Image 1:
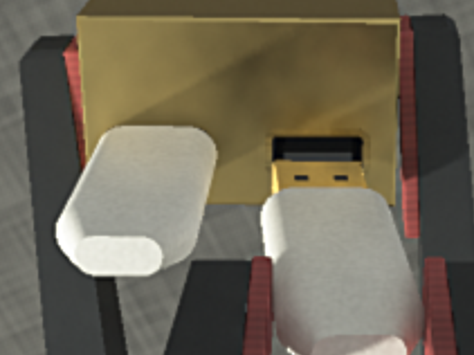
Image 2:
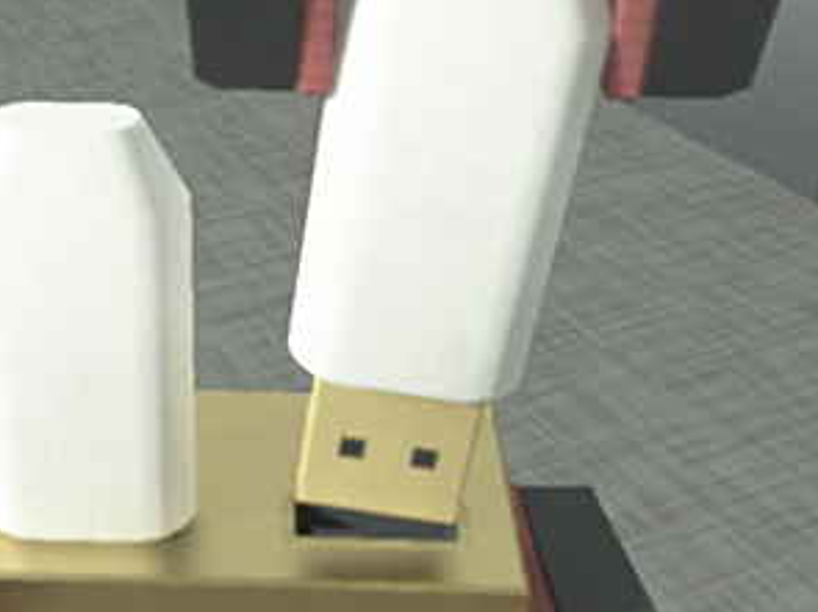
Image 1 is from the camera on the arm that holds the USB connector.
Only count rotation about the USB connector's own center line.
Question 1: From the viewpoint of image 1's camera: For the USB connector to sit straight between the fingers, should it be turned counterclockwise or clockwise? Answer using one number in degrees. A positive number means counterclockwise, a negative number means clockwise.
3
